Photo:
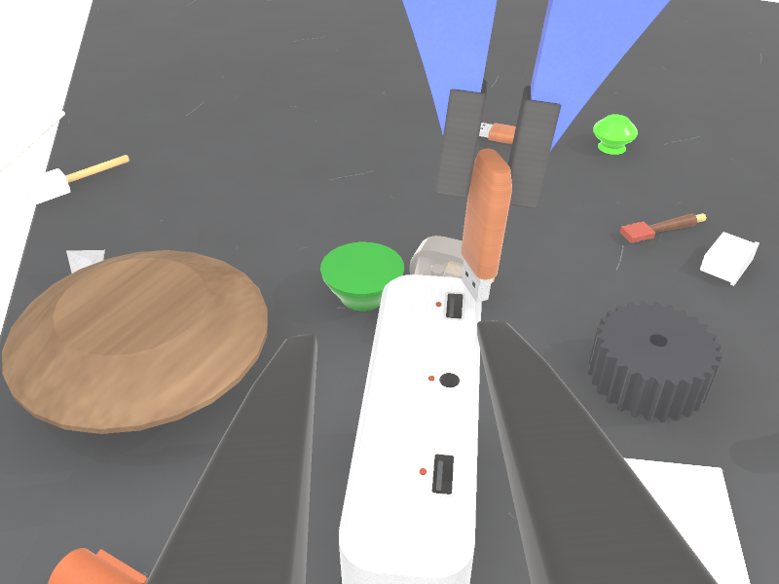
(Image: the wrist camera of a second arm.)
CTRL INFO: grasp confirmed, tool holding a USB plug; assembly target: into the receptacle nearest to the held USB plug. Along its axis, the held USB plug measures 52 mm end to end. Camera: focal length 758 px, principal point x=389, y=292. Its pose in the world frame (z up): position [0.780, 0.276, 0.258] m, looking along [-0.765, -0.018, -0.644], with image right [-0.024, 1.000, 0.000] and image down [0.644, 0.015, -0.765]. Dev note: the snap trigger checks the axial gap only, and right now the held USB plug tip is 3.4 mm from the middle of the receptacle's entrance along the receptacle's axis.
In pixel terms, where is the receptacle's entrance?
x=454, y=305
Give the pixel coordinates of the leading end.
x=474, y=289
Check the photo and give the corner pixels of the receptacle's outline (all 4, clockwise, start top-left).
x=447, y=293, x=463, y=294, x=461, y=318, x=445, y=317
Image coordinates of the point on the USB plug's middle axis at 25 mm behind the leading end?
x=483, y=233
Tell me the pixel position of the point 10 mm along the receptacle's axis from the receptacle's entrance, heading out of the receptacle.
x=456, y=282
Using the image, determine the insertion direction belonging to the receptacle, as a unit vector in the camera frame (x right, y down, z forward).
[0.00, 0.76, 0.64]
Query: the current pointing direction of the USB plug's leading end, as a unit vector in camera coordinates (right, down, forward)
[-0.03, 0.72, 0.70]
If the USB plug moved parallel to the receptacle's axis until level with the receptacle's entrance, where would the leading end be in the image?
x=473, y=297
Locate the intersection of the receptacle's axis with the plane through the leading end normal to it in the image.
x=455, y=298
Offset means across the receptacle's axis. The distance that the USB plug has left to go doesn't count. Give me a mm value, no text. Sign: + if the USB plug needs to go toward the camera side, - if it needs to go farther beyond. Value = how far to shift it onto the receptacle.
5.2
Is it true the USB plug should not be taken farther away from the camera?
Yes
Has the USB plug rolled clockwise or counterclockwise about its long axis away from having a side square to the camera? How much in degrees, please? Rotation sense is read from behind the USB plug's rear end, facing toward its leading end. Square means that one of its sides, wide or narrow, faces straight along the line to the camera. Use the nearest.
32° counterclockwise
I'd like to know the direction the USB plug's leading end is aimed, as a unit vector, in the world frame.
[-0.07, -0.03, -1.00]
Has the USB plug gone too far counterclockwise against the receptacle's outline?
Yes
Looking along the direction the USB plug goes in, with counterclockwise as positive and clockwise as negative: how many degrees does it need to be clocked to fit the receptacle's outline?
-28°
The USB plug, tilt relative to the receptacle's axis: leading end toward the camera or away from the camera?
Away
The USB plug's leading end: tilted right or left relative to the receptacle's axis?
Left
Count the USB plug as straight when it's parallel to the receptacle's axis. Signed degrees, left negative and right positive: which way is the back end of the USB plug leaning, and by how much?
+2°
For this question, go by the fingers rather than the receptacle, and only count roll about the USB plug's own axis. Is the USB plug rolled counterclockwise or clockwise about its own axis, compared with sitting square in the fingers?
Counterclockwise
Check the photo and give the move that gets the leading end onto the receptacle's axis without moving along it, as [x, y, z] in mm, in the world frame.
[4.5, -6.8, 0.0]
